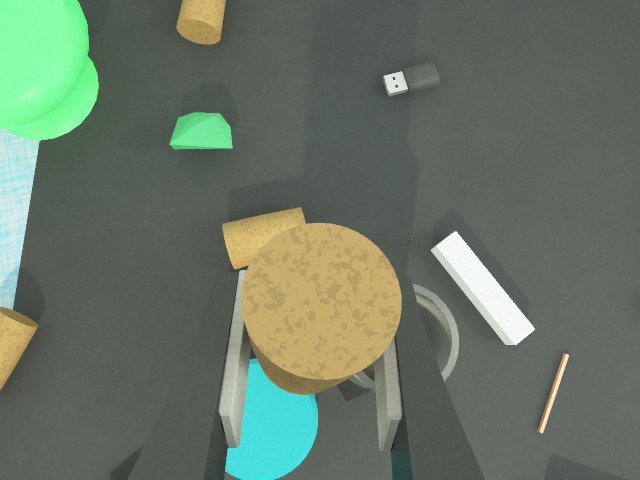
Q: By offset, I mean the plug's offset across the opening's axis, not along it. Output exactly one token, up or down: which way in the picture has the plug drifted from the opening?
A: down
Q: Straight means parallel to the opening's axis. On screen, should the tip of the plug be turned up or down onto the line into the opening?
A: up
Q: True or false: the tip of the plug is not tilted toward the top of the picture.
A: True
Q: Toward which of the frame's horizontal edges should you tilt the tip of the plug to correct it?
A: Toward the top edge
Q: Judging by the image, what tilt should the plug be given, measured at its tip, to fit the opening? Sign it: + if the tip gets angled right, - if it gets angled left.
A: 5°
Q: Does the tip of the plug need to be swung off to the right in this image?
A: Yes.
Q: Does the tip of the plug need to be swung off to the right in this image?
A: Yes.
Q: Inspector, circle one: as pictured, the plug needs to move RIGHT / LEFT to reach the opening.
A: Right
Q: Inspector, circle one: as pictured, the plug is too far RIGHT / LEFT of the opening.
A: Left
